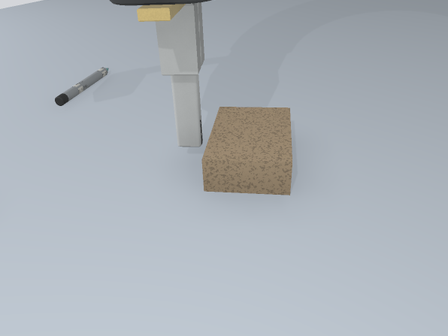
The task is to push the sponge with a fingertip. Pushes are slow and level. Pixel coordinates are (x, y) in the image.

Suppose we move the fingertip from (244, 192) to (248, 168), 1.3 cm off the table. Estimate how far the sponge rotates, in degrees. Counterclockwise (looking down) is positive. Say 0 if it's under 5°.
0
